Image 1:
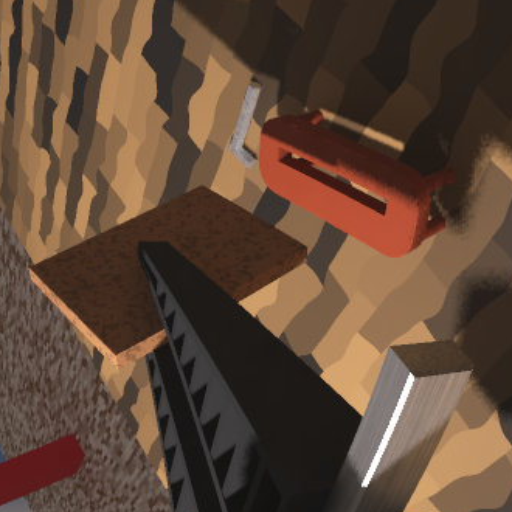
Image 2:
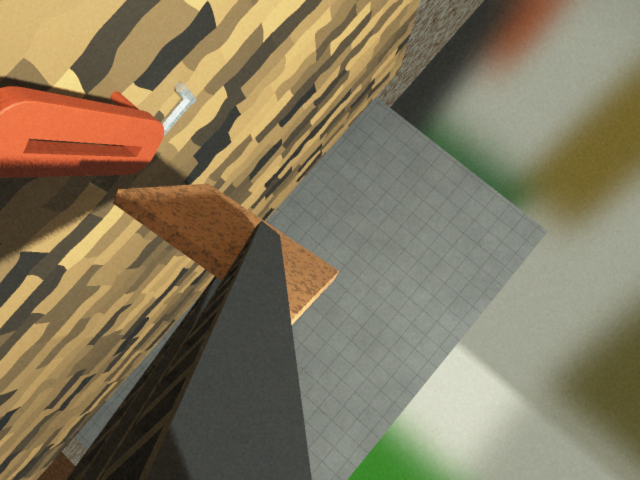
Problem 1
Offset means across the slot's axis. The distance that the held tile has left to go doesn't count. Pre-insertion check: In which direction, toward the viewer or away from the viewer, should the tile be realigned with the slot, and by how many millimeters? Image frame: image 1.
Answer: Toward the viewer, 5.8 mm
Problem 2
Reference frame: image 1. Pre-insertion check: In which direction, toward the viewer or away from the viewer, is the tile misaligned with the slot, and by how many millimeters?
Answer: Away from the viewer, 5.8 mm
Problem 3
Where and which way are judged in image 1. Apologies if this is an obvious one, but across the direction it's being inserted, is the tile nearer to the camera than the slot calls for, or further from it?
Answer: further
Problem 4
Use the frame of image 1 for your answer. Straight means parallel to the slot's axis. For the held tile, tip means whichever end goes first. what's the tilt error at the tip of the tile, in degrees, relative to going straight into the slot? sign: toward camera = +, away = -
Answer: +4°
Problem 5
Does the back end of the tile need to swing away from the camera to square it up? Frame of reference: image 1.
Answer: No
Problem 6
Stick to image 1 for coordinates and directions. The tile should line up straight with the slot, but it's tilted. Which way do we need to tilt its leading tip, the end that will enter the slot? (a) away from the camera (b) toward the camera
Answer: a
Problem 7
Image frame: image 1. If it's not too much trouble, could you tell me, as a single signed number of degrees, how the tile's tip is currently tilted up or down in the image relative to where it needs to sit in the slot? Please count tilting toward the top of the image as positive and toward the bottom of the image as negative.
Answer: +6°
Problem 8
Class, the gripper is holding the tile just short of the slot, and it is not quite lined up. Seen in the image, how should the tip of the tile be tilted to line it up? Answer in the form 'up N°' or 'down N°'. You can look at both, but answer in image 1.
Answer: down 6°
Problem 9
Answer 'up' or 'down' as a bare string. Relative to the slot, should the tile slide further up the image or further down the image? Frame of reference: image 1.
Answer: up
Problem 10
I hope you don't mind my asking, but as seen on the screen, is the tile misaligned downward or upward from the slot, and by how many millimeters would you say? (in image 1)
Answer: Downward, 3.6 mm
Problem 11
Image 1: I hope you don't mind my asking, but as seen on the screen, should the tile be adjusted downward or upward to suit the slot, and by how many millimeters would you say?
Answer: Upward, 3.6 mm
